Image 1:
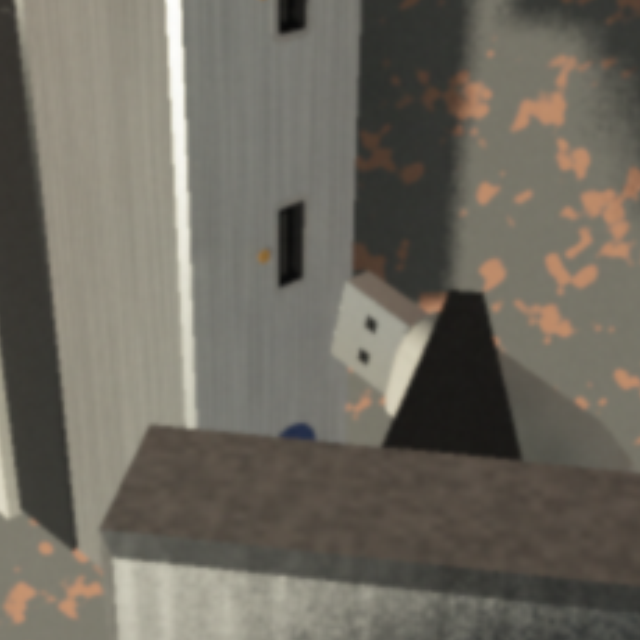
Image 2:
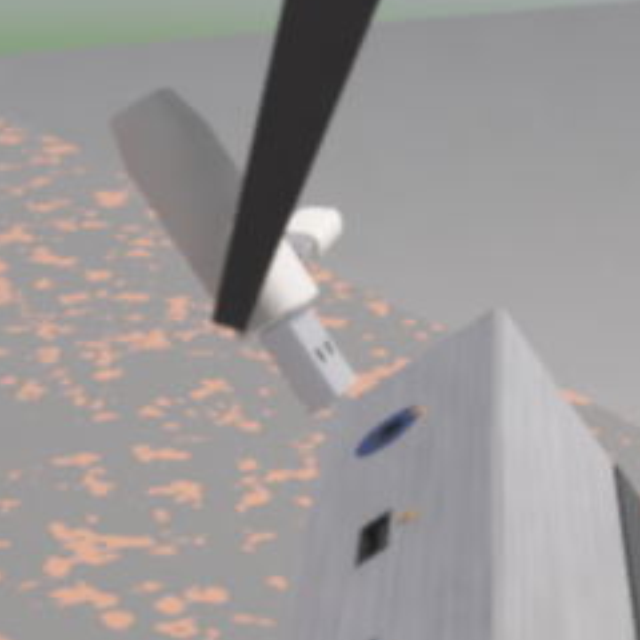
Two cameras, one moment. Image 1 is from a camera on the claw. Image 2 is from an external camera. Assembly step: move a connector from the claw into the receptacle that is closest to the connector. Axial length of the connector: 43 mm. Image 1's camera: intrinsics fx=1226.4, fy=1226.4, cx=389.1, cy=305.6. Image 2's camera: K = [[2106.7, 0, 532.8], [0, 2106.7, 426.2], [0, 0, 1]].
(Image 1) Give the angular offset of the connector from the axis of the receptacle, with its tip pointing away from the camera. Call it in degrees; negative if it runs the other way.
-6
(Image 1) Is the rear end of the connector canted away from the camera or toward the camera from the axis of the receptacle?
Away
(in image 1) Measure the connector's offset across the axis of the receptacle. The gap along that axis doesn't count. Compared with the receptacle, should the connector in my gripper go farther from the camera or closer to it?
It should go farther from the camera.
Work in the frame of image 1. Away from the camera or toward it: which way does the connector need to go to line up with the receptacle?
away
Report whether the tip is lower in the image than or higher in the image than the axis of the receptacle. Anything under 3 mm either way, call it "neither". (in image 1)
Lower
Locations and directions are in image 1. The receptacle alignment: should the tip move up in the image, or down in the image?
Up
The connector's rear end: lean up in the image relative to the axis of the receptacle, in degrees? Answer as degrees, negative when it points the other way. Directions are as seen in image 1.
-9
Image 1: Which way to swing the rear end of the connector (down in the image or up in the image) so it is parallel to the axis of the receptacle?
Up
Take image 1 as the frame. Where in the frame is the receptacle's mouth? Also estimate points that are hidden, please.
x=291, y=244
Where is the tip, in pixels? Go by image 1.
x=348, y=311
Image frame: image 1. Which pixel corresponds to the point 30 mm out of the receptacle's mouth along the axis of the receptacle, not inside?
x=452, y=321
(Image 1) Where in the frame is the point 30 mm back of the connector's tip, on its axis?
x=524, y=442
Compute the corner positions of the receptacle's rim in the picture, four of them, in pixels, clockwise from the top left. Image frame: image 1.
x=278, y=209, x=304, y=199, x=303, y=277, x=278, y=289
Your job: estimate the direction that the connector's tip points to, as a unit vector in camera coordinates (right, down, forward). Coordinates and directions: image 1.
[-0.71, -0.52, 0.48]
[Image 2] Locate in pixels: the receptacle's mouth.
x=373, y=538
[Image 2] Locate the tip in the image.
x=335, y=398
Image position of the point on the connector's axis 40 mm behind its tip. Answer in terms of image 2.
x=153, y=126
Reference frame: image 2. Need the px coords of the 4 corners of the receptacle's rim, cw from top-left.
x=360, y=528, x=392, y=508, x=387, y=548, x=354, y=569
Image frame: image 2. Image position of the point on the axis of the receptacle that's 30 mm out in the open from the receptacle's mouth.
x=232, y=354
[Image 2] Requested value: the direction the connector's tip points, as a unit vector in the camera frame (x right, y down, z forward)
[0.54, 0.83, 0.13]
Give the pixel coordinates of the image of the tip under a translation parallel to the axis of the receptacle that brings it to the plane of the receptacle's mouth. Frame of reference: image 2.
x=417, y=508
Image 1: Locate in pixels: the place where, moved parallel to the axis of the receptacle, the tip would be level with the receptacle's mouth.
x=255, y=265
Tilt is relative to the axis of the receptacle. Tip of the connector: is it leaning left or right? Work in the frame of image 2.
Left.
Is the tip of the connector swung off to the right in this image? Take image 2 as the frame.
No.
